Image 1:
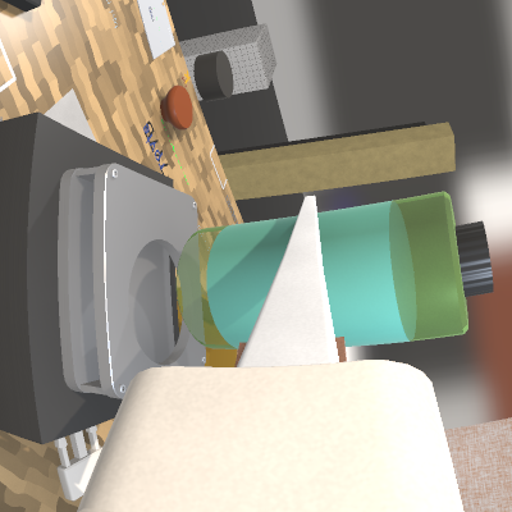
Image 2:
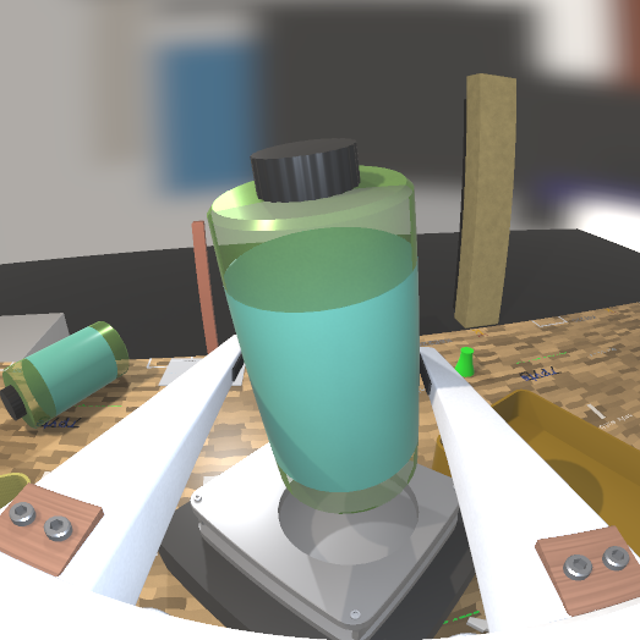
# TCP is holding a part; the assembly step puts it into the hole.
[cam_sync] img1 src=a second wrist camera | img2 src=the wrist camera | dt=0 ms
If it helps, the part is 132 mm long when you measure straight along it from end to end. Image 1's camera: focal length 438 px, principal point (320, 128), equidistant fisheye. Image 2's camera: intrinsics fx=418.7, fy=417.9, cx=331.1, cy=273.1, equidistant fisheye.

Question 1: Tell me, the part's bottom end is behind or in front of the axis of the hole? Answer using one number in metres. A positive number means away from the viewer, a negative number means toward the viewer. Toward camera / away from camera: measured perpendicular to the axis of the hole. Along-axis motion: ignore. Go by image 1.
0.0079

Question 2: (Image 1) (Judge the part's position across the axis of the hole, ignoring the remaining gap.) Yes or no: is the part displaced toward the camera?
No

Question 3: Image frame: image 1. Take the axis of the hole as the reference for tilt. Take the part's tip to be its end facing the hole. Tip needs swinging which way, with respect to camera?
Toward the camera.

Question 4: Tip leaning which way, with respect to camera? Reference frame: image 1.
Away from the camera.
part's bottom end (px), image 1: (210, 288)
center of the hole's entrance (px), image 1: (164, 302)
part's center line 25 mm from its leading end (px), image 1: (254, 286)
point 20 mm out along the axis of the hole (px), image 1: (199, 302)
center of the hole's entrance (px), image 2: (348, 507)
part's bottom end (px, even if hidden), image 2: (348, 458)
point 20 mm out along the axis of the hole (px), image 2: (349, 479)
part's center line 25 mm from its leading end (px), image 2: (342, 421)
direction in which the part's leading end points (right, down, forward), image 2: [0.12, 0.89, 0.43]
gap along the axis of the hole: 0.0228 m
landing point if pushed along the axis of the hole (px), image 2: (347, 491)
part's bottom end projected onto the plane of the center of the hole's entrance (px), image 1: (171, 289)

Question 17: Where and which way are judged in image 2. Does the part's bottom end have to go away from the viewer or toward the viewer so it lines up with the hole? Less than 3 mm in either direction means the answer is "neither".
toward

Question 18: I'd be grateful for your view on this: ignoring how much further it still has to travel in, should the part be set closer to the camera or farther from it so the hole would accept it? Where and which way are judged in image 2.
closer
